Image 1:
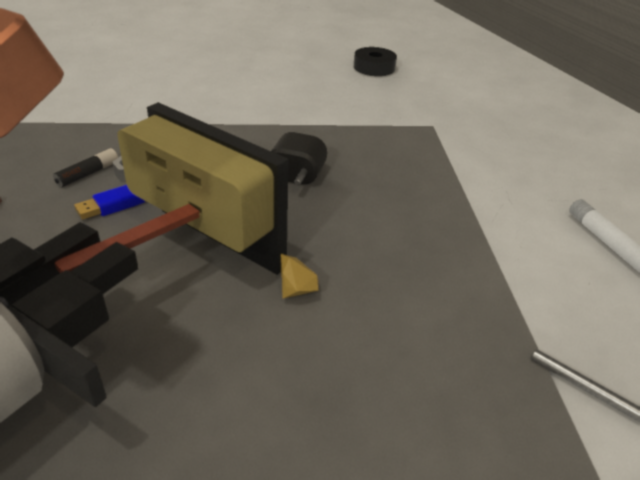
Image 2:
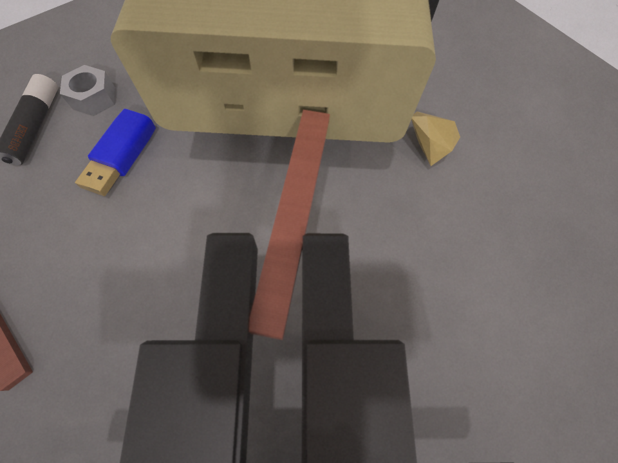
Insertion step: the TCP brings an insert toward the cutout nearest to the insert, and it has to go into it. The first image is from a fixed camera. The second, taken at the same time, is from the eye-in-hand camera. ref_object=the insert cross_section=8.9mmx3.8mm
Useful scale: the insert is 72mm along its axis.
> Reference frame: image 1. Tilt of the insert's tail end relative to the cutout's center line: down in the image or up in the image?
Up
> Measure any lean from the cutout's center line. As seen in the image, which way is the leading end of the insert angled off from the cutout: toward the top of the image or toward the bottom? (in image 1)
bottom
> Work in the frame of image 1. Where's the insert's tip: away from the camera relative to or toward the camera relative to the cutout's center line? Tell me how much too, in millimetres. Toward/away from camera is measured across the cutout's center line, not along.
1.0 mm toward
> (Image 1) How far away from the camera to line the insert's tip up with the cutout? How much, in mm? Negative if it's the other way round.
1.0
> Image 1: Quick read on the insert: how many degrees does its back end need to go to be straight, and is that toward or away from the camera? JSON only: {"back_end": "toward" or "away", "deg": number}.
{"back_end": "toward", "deg": 5}
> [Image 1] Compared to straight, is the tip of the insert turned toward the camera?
Yes
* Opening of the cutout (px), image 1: (195, 208)
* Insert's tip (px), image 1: (194, 210)
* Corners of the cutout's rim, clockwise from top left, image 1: (188, 201), (201, 208), (201, 214), (189, 208)
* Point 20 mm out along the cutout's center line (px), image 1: (165, 226)
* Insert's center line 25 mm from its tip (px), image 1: (152, 229)
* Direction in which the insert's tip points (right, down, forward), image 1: [0.70, -0.40, 0.60]
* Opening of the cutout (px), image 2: (312, 111)
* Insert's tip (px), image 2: (316, 115)
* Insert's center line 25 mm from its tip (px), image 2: (301, 177)
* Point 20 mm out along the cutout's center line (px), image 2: (309, 162)
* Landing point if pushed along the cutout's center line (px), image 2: (316, 111)
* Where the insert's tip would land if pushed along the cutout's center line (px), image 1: (196, 209)
